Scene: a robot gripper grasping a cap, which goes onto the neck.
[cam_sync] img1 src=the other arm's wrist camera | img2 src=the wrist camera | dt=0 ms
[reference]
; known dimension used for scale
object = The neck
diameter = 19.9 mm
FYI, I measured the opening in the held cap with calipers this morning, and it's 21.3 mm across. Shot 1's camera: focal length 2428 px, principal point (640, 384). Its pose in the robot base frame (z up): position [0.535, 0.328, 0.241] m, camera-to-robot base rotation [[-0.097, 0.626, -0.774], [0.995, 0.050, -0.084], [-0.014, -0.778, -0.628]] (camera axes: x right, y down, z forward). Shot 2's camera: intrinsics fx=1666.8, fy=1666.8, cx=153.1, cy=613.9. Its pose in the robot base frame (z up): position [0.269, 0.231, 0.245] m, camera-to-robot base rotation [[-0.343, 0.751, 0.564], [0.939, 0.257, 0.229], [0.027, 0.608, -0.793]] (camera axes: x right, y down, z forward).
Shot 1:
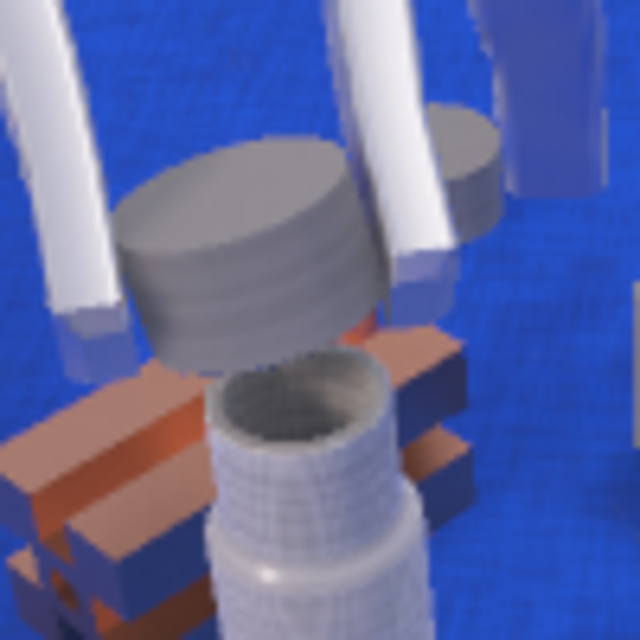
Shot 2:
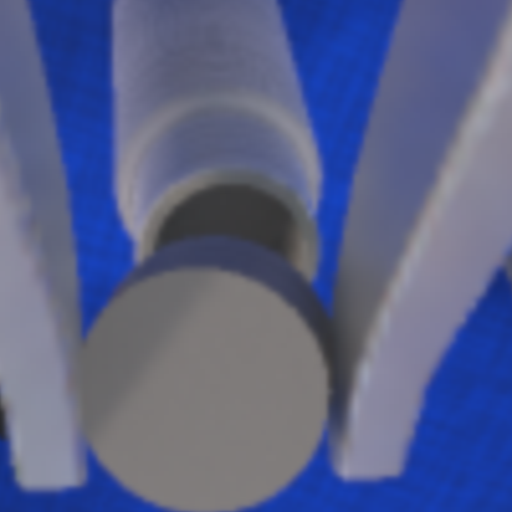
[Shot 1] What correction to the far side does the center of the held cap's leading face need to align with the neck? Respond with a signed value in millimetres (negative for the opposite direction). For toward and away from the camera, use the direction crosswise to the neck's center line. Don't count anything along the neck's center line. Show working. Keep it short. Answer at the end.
Shot 1: leading end at (269, 314), neck at (297, 392)
Shot 2: leading end at (215, 354), neck at (228, 255)
Let g be the gap along the axis, d the offset away from shot 1's camera, and s the offset to the right in shot 1
s ≈ -1.8 mm
In shot 1 it looks 8.2 mm out along the axis: 0.78 g + 0.62 d = 8.2
In shot 2 it looks 9.7 mm out along the axis: 0.43 g - 0.88 d + 0.19 s = 9.7
Solving: g = 14.1 mm, d = -4.5 mm
Answer: 4.5
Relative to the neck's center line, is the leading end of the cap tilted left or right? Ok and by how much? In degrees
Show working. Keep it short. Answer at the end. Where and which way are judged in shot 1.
Leading end at (269, 314)
10 mm back along its center line: (239, 227)
If it were straight, that would be at (258, 233)
The difference has a component of 18.0 px left
At about 10.25 px/mm, that's 18.0 / 10.25 = 1.8 mm
Its back end leans asin(1.8 / 10) = 10° that way, so its leading end points right
Answer: 10 deg right
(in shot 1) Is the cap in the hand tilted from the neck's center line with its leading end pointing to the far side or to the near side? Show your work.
If it were straight, the cap would be seen about 53° from end-on
It's seen about 66° from end-on
Its back end leans 66 - 53 = 13° to the far side, so its leading end points to the near side
Answer: Near side
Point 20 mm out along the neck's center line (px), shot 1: (277, 239)
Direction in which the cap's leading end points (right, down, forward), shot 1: [0.22, 0.85, 0.48]
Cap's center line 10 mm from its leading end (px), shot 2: (205, 382)
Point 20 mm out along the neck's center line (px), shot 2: (241, 343)
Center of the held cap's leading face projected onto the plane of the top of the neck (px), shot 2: (208, 292)
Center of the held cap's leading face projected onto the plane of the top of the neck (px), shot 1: (284, 421)
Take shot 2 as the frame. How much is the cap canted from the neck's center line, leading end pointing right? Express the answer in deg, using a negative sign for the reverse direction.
8
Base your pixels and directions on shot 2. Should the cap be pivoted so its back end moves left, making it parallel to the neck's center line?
No
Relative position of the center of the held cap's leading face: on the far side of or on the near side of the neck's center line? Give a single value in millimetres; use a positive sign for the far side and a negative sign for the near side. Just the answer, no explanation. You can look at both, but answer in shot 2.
4.0
